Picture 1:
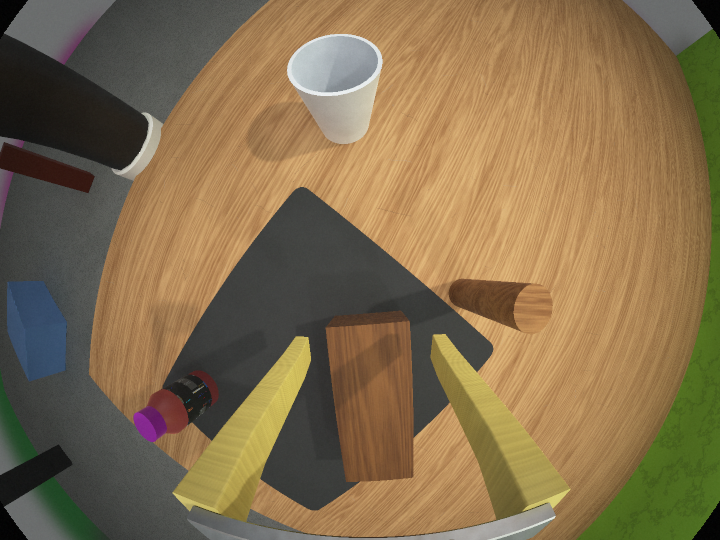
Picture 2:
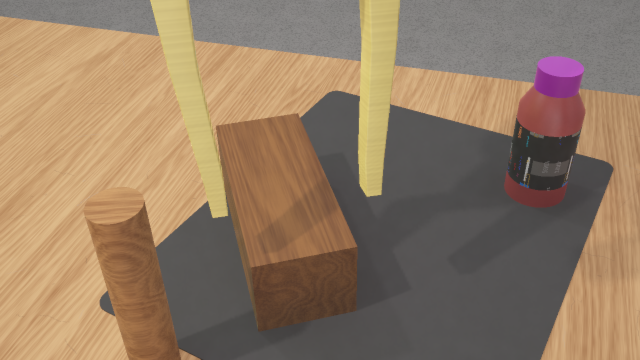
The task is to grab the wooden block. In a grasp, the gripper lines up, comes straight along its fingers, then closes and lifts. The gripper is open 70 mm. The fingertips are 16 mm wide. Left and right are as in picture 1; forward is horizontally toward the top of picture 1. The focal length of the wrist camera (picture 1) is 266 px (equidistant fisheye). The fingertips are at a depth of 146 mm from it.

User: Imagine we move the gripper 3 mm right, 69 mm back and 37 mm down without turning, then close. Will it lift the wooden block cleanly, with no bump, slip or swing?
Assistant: Yes

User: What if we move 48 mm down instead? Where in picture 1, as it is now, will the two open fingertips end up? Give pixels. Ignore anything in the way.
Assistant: (323, 331) and (417, 329)

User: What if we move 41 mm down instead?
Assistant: (322, 333) and (418, 331)
